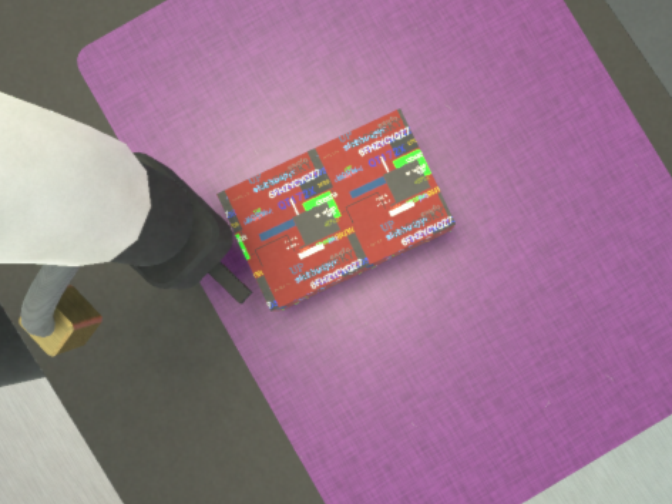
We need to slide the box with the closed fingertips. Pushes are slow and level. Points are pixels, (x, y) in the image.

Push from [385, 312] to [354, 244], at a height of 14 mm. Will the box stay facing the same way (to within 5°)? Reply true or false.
true
